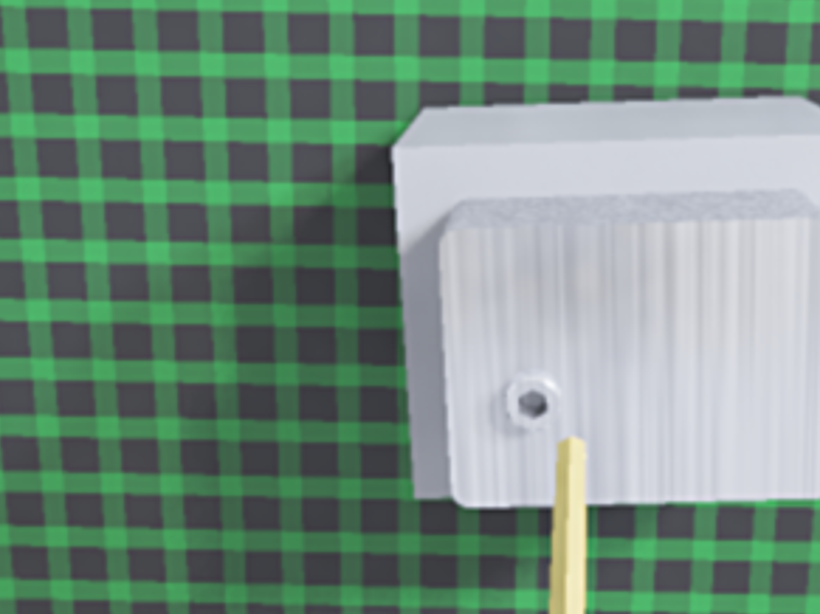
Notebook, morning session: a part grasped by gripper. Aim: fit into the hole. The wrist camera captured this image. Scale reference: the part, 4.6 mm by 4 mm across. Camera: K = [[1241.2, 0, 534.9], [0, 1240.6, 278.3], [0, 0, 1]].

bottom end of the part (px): (571,447)
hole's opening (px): (532,404)
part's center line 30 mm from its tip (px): (567,605)
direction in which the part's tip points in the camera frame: [0.04, -0.51, 0.86]
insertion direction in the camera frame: [0.01, -0.25, 0.97]
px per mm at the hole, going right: 6.1
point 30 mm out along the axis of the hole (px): (531,479)
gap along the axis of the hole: 27.9 mm
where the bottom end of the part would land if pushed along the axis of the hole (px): (567,382)
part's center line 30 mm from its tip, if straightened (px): (576,545)

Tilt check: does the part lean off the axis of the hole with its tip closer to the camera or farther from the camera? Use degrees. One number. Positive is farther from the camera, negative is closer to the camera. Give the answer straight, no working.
-16

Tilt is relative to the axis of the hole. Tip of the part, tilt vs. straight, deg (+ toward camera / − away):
16°

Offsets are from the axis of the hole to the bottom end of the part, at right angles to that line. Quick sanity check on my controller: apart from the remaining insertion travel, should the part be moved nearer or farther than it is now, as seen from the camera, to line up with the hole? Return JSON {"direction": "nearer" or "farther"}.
{"direction": "farther"}

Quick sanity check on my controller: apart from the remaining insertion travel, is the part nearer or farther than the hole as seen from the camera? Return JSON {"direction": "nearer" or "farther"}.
{"direction": "nearer"}

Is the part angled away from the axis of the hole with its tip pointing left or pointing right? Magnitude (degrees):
right, 2°

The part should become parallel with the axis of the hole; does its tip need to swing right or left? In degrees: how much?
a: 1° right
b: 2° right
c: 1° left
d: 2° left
d
